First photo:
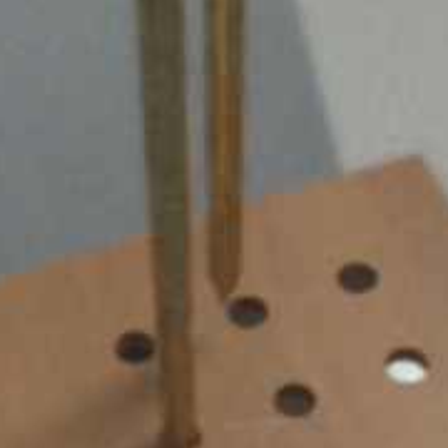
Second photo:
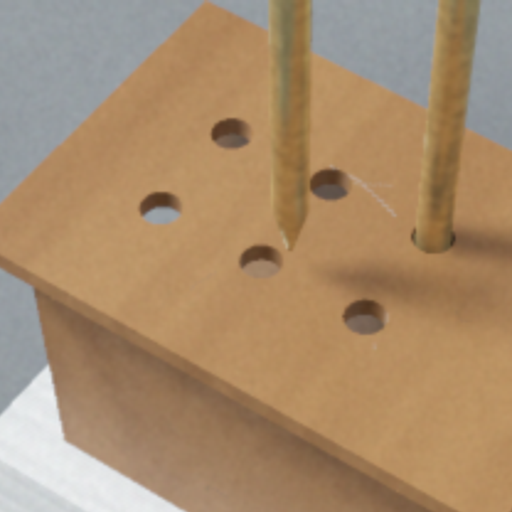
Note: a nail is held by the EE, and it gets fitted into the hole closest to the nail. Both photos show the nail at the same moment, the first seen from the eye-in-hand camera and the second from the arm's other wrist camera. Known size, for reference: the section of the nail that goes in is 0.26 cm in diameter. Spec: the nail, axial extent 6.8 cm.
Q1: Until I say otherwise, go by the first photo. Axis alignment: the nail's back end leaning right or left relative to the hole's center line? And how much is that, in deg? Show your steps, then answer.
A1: Leading end at (224, 306)
20 mm back along its center line: (224, 72)
If it were straight, that would be at (223, 72)
The difference has a component of 1.6 px right
At about 16.66 px/mm, that's 1.6 / 16.66 = 0.1 mm
Its back end leans asin(0.1 / 20) = 0° that way
Final answer: 0°
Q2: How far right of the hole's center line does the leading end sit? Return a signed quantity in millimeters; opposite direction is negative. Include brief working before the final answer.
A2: Leading end at (224, 306), hole at (247, 312)
Gap along the axis ≈ 2.0 mm
Pushed straight in, it lands at (224, 326)
Its miss has a component of 23.4 px left
Scale that way ≈ 13.8 px/mm
Offset = 23.4 / 13.8 = 1.7 mm
Final answer: -1.7
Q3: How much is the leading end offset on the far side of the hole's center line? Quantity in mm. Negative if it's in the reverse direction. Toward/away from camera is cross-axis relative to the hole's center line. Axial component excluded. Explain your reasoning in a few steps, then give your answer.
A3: The first photo: leading end at (224, 306), hole at (247, 312)
The second photo: leading end at (290, 249), hole at (261, 261)
Let g be the gap along the axis, d the offset away from the first photo's camera, and s the offset to the right in the first photo
s ≈ -1.7 mm
In the first photo it looks 0.3 mm out along the axis: 0.67 g + 0.74 d + 0.01 s = 0.3
In the second photo it looks 0.8 mm out along the axis: 0.67 g - 0.39 d + 0.63 s = 0.8
Solving: g = 2.0 mm, d = -1.4 mm
Final answer: -1.4
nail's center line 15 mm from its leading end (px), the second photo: (290, 74)
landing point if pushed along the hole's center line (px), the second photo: (290, 269)
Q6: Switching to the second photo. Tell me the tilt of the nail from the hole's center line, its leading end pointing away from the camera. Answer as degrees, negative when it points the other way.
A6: 0
